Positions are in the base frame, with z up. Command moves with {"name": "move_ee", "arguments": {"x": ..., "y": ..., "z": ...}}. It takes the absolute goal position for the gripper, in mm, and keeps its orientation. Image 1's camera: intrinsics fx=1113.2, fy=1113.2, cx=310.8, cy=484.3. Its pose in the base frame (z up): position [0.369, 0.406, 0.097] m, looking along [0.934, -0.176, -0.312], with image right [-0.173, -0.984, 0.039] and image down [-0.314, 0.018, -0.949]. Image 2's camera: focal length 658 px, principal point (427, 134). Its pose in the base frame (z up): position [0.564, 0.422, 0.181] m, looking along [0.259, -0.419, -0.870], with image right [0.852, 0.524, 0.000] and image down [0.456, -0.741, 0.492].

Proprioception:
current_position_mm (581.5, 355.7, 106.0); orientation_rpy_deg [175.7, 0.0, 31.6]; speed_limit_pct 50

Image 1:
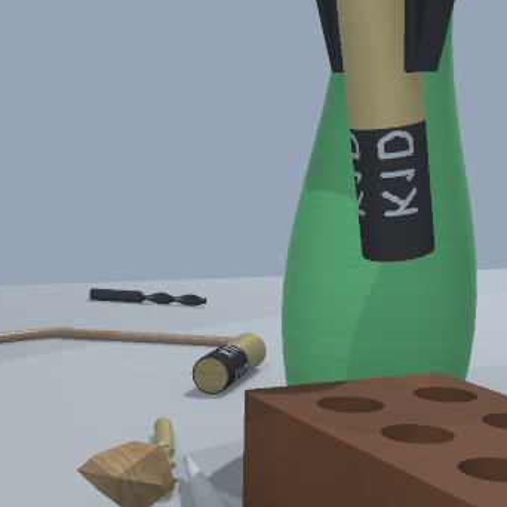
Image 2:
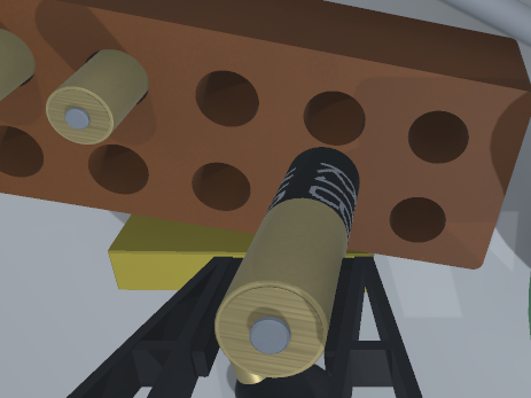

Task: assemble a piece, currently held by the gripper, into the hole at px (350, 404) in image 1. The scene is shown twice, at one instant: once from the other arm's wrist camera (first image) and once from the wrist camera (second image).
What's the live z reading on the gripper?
106.0
